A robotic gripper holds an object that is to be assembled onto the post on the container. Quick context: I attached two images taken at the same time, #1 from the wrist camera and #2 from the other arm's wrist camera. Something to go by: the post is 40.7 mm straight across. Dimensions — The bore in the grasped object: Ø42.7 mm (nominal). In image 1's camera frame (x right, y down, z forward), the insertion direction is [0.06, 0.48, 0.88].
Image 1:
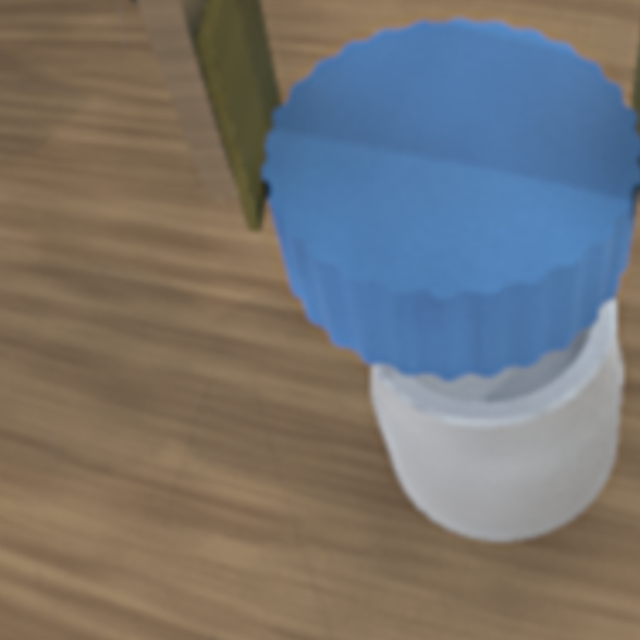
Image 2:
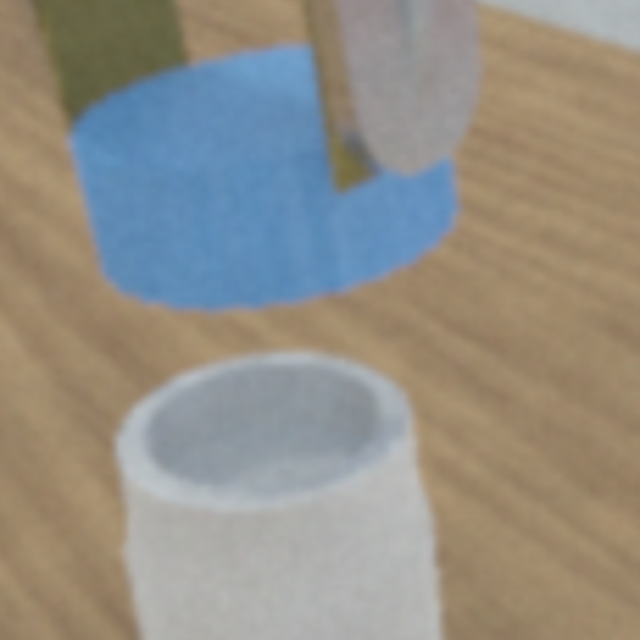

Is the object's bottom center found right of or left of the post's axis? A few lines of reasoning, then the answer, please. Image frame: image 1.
Bottom at (456, 231), post at (488, 310)
Gap along the axis ≈ 27.3 mm
Pushed straight on, it lands at (472, 338)
Its miss has a component of 19.4 px left
Scale that way ≈ 6.38 px/mm
Offset = 19.4 / 6.38 = 3.0 mm
Final answer: Left
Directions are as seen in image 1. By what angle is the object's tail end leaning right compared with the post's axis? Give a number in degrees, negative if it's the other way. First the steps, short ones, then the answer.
Bottom at (456, 231)
10 mm back along its center line: (453, 182)
If it were straight, that would be at (448, 183)
The difference has a component of 5.2 px right
At about 7.9 px/mm, that's 5.2 / 7.9 = 0.7 mm
Its tail end leans asin(0.7 / 10) = 4° that way, so its bottom points left
Final answer: 4
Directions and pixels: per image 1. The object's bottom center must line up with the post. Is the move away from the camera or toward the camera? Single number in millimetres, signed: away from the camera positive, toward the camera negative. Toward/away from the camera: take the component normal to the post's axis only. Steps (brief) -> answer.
Image 1: bottom at (456, 231), post at (488, 310)
Image 2: bottom at (279, 231), post at (262, 421)
Let g be the gap along the axis, d the offset away from image 1's camera, and s the offset to the right in image 1
s ≈ -3.0 mm
In image 1 it looks 11.0 mm out along the axis: 0.56 g + 0.83 d + 0.01 s = 11.0
In image 2 it looks 24.3 mm out along the axis: 0.86 g - 0.38 d + 0.34 s = 24.3
Solving: g = 27.2 mm, d = -5.1 mm
Final answer: 5.1
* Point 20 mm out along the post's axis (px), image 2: (244, 292)
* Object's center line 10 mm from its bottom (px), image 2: (265, 159)
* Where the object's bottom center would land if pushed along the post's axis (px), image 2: (301, 410)
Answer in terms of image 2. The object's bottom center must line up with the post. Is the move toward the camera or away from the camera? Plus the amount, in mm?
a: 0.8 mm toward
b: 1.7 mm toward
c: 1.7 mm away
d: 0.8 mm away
b
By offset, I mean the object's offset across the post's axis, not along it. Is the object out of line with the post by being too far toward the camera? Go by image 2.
No
